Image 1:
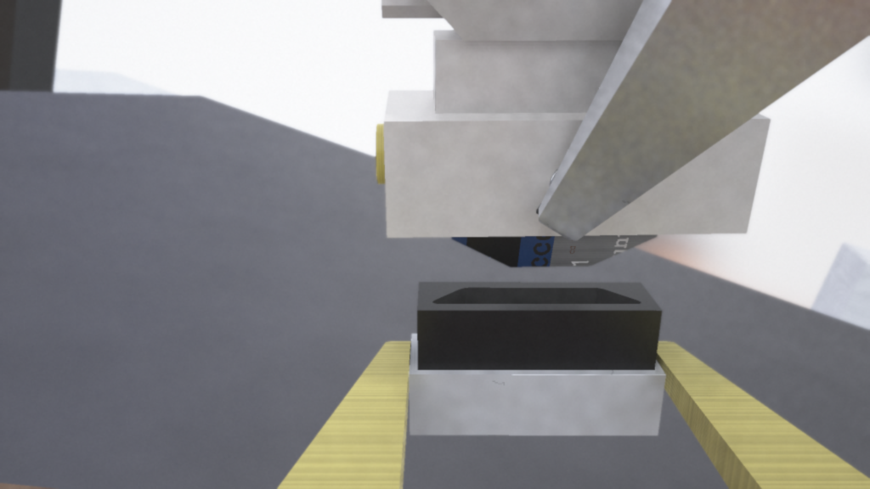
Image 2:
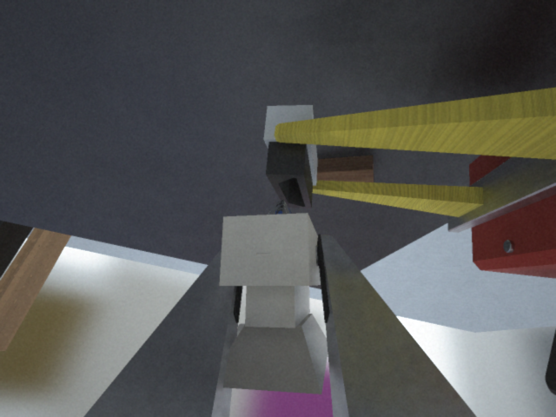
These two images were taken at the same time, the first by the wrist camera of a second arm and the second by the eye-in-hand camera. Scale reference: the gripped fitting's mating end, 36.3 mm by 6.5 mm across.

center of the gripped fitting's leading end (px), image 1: [548, 263]
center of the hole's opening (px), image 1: [534, 295]
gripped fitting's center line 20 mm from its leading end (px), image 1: [557, 158]
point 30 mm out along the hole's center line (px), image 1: [543, 131]
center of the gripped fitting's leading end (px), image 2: [283, 204]
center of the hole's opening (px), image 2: [292, 194]
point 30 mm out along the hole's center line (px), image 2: [286, 272]
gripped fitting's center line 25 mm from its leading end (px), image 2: [283, 272]
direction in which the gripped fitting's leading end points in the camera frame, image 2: [0.00, -0.96, 0.26]
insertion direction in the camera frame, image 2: [0.08, -0.96, 0.25]
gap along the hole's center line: 5.2 mm
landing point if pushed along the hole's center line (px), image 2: [284, 192]
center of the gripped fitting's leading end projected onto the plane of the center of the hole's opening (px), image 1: [547, 289]

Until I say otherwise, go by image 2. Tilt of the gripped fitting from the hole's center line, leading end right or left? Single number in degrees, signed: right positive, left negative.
-5

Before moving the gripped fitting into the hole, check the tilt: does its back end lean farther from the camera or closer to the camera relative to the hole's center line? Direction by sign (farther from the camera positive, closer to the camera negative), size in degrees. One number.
-1

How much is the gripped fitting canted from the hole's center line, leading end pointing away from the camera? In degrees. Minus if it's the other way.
1

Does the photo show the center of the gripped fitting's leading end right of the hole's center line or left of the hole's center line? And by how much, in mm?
3.1 mm left

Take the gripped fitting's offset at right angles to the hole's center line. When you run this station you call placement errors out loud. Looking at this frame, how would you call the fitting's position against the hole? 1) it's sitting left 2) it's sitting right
1

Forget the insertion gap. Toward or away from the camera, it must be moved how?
Away from the camera

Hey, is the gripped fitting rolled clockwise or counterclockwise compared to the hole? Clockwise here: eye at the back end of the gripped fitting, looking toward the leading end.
counterclockwise

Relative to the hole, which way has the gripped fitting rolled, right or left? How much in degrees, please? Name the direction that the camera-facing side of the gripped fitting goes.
2 degrees left

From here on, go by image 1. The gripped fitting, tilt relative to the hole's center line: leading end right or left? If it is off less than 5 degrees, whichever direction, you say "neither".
neither
